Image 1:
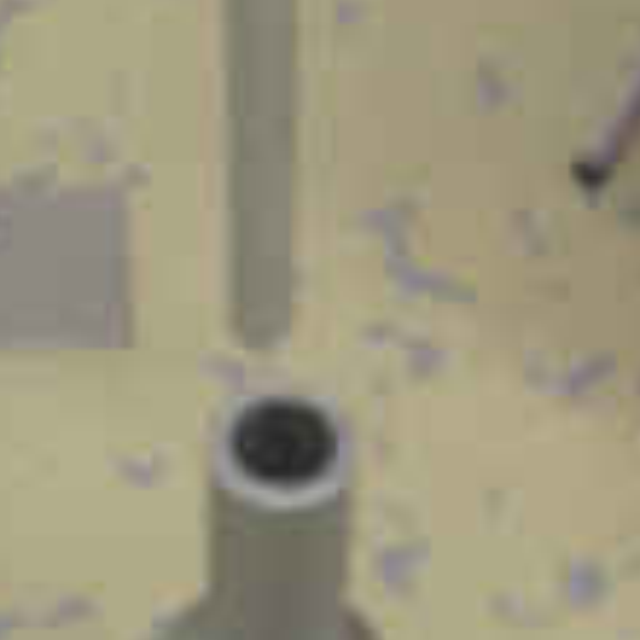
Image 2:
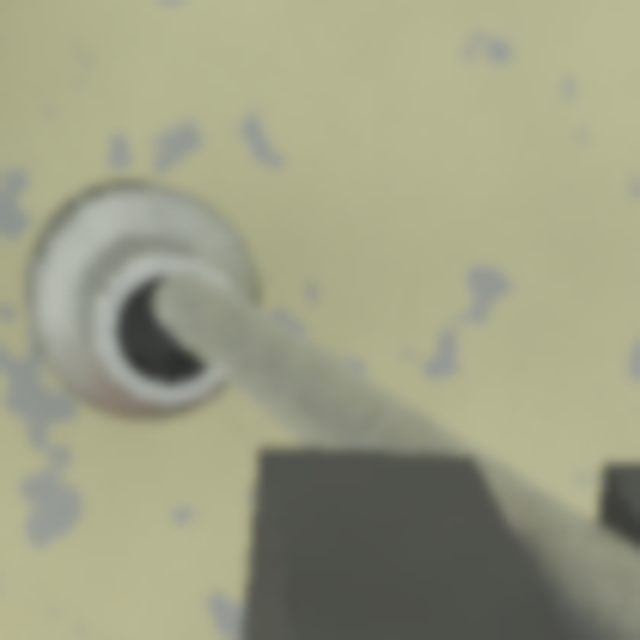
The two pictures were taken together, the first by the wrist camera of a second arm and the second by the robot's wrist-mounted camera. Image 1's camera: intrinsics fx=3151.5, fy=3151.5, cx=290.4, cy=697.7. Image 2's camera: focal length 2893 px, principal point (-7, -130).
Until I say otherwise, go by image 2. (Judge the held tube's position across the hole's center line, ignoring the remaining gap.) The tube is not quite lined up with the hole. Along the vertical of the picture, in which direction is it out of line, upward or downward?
Upward
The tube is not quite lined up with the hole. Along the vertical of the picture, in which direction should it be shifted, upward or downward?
Downward
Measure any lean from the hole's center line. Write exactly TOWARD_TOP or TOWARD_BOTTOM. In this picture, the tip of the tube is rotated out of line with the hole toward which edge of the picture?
TOWARD_TOP
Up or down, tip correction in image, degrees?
Down 2°
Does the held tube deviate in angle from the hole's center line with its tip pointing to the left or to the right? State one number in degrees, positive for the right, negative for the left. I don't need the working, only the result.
-3
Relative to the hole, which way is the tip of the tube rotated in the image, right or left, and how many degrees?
Left, 3 degrees
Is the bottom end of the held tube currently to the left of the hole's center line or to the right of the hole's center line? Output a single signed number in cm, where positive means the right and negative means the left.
0.03
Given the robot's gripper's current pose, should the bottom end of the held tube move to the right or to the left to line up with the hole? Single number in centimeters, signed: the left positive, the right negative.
0.03
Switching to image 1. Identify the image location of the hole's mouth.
(283, 442)
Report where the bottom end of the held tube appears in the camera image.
(260, 325)
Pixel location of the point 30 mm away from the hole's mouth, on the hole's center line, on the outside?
(294, 208)
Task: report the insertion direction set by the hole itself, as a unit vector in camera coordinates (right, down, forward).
[-0.03, 0.54, 0.84]
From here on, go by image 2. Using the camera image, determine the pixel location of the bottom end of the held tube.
(187, 303)
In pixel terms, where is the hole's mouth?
(169, 329)
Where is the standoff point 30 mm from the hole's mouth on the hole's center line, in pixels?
(194, 358)
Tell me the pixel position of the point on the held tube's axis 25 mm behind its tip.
(232, 336)
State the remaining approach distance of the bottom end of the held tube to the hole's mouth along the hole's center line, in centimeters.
1.85 cm
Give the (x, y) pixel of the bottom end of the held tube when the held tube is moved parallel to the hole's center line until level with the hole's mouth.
(172, 289)
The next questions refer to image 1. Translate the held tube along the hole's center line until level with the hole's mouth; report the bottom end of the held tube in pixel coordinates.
(255, 463)
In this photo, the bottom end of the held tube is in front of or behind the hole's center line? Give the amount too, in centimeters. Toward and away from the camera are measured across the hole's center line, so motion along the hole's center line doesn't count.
0.25 cm in front
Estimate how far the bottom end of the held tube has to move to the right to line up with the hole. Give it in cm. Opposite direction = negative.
0.23
